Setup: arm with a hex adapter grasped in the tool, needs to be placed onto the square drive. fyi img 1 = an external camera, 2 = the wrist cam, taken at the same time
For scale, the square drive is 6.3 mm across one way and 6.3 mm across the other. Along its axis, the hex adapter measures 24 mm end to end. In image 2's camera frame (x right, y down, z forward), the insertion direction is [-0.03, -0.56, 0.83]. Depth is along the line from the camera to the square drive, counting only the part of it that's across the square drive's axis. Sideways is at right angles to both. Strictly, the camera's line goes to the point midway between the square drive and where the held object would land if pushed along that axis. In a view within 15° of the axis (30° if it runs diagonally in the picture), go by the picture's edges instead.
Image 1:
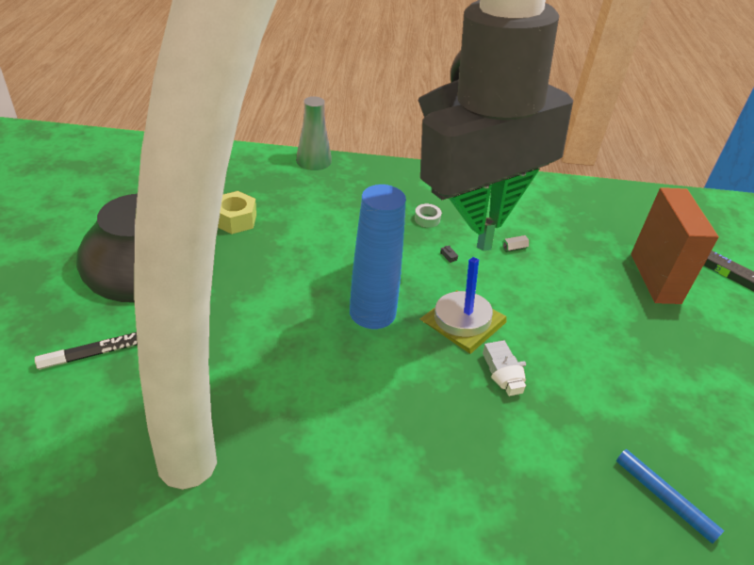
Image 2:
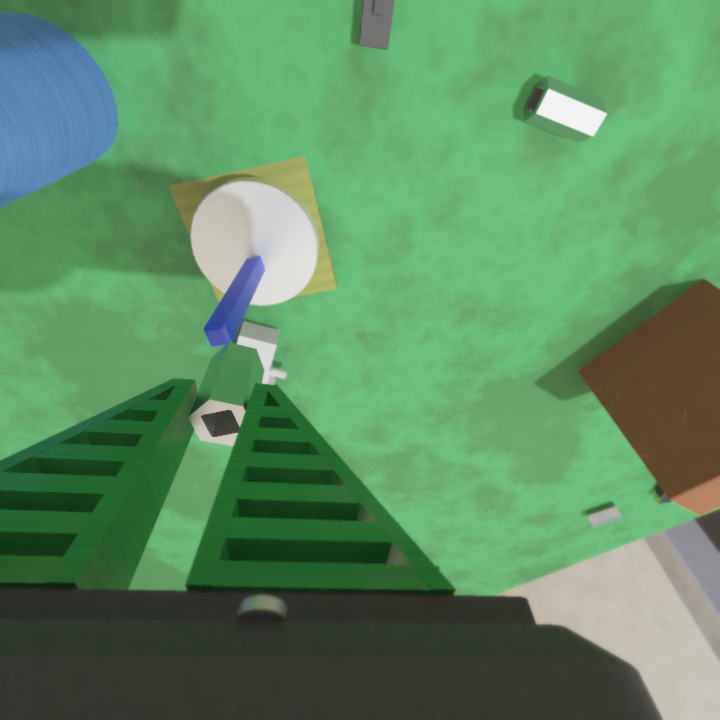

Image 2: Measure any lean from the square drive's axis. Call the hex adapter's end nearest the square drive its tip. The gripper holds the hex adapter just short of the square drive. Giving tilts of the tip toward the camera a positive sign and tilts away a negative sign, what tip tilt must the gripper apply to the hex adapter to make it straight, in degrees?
+3°
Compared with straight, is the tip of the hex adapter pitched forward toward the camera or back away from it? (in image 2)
The tip is pitched back away from the camera.
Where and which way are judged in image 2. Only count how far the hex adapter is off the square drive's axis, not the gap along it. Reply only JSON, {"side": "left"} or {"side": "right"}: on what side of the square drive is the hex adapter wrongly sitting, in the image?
{"side": "right"}
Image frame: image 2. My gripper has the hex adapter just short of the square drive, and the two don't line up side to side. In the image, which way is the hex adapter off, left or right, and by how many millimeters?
Right, 8.0 mm
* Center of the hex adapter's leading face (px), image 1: (484, 246)
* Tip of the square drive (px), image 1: (474, 259)
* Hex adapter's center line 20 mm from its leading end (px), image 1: (487, 225)
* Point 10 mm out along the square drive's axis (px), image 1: (475, 248)
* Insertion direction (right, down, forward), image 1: [0.01, 0.78, 0.62]
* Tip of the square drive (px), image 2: (216, 337)
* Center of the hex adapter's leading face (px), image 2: (238, 363)
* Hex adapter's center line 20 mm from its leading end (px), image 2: (224, 413)
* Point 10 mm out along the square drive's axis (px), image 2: (206, 357)
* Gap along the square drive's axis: 9.9 mm
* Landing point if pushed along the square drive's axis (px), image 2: (246, 343)
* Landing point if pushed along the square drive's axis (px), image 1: (483, 256)
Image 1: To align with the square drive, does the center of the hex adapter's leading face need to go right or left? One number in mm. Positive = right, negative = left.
-7.1
